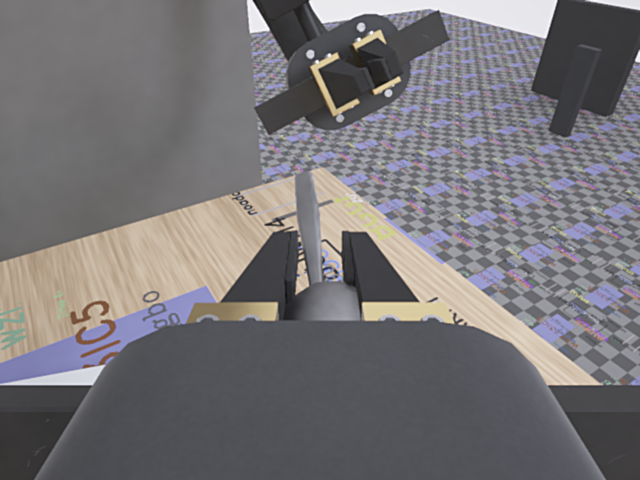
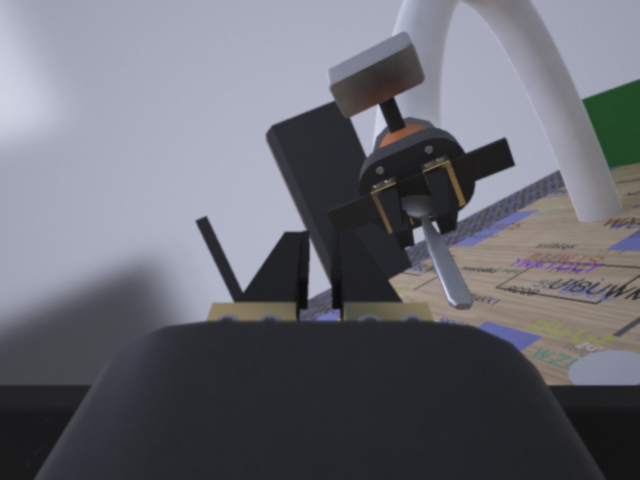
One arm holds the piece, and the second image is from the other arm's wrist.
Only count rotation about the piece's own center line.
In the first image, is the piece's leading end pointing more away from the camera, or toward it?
Away
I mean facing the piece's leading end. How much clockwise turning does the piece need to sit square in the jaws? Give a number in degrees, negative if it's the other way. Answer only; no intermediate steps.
-19.5
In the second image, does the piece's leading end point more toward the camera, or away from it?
Toward
